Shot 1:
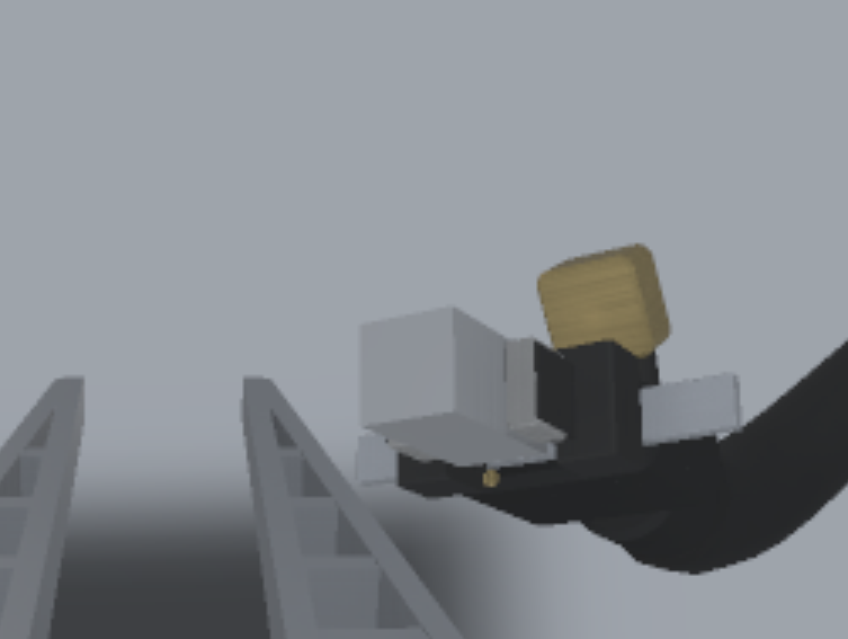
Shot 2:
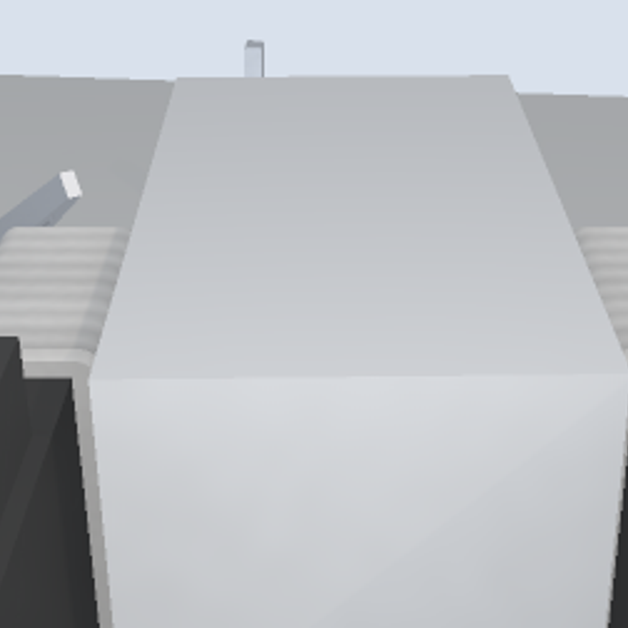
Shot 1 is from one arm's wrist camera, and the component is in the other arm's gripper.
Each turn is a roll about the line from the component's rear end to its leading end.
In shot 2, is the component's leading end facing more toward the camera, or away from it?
away
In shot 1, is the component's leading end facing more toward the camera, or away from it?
toward
